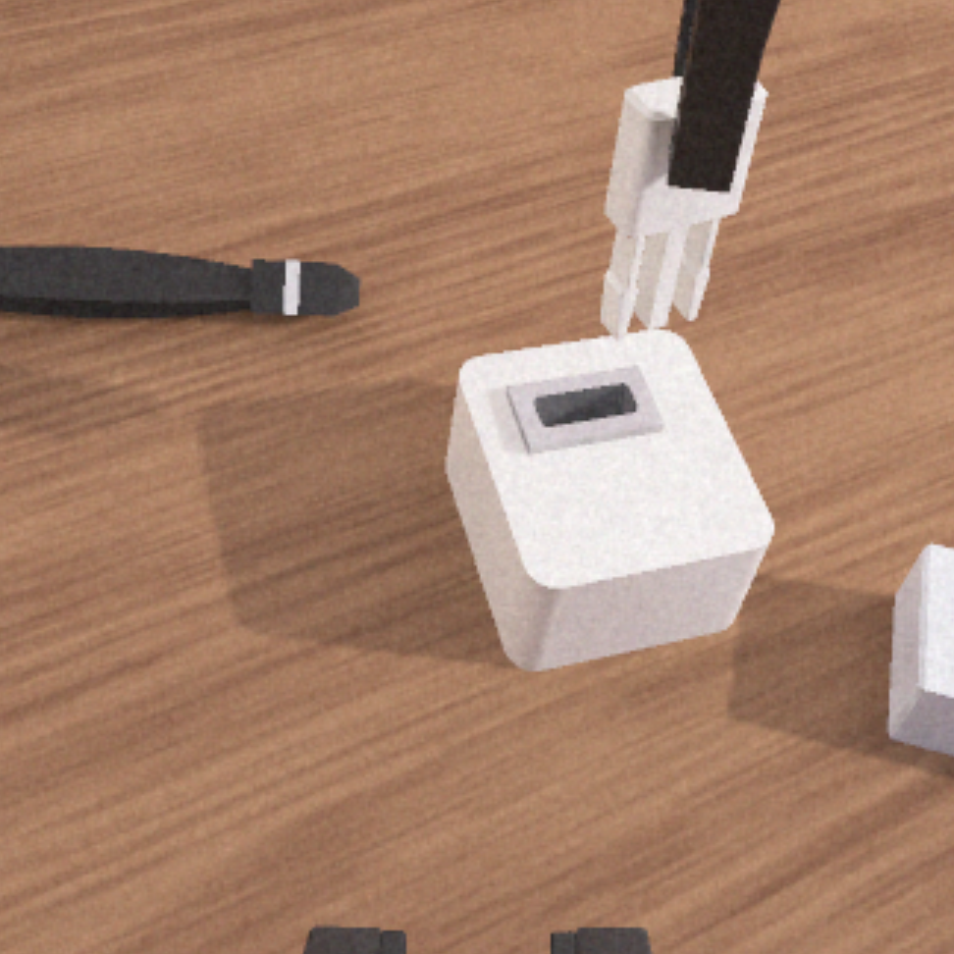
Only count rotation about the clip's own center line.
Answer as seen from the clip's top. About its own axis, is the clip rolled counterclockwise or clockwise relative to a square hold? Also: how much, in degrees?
32 degrees counterclockwise
